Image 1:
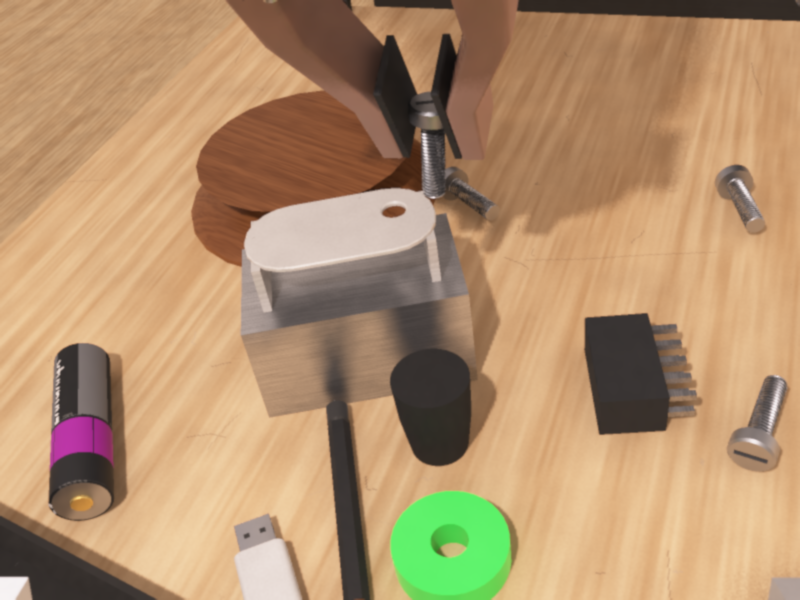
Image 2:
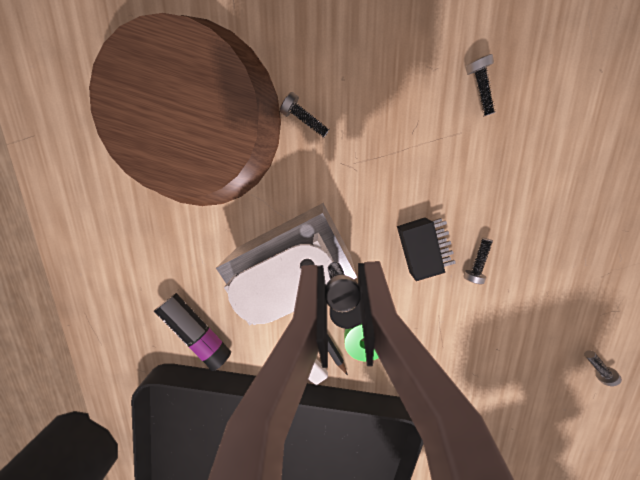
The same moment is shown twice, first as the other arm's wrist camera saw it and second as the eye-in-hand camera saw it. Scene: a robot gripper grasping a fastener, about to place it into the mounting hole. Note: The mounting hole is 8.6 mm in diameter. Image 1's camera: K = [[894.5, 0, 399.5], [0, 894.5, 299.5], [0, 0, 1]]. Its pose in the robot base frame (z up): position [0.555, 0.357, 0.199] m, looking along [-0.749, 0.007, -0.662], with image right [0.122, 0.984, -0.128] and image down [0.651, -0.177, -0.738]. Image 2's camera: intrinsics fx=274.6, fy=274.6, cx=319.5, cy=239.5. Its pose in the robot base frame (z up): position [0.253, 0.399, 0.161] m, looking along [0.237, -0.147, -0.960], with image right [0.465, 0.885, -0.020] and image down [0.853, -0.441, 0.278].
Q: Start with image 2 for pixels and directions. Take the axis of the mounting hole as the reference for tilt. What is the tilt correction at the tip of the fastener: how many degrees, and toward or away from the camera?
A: 2° toward the camera
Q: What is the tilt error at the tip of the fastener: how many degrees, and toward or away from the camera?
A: 2° away from the camera
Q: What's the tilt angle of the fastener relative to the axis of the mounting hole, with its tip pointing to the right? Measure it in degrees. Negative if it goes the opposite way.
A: -4
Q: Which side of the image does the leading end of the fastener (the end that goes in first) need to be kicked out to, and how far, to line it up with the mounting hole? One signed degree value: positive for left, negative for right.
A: -4°
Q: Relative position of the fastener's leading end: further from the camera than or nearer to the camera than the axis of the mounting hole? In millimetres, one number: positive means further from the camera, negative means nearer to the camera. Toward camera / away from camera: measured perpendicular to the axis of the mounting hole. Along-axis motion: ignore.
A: -2.6
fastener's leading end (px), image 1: (434, 192)
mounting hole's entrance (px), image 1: (393, 209)
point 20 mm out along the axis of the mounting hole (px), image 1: (385, 161)
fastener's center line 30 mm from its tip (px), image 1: (432, 113)
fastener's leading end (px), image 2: (334, 268)
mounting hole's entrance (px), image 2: (307, 266)
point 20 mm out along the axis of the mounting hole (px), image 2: (304, 280)
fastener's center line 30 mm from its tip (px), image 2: (342, 292)
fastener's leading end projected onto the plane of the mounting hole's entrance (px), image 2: (334, 263)
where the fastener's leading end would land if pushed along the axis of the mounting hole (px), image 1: (436, 211)
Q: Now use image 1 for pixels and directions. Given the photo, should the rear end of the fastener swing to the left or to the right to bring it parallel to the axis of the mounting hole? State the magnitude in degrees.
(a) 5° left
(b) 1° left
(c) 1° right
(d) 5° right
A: a
